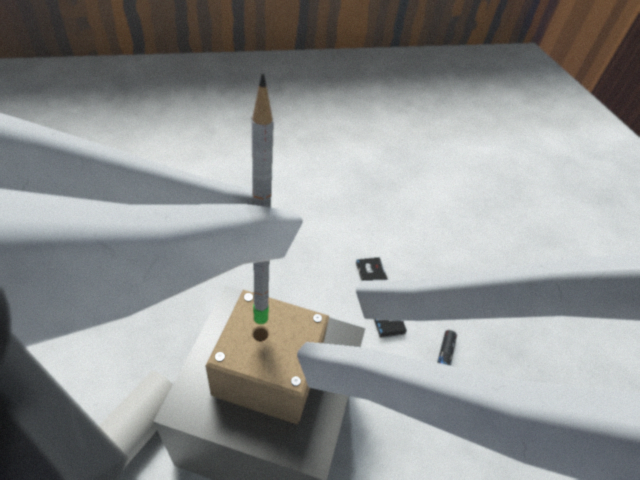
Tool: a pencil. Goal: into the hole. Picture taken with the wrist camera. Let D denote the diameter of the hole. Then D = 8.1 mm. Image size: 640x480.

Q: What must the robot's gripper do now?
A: It's lined up and straight, so push it straight in.
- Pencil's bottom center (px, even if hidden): (260, 319)
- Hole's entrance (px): (260, 334)
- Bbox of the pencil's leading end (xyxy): [255, 314, 266, 324]
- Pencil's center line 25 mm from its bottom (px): (261, 289)
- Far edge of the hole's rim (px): (260, 327)
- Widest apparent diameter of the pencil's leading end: 11 px
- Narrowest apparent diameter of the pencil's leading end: 9 px
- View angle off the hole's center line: 30°
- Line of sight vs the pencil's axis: 31°
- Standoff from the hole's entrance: 14.4 mm
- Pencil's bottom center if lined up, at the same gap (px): (260, 319)
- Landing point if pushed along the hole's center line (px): (260, 334)
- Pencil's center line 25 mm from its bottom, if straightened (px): (261, 289)
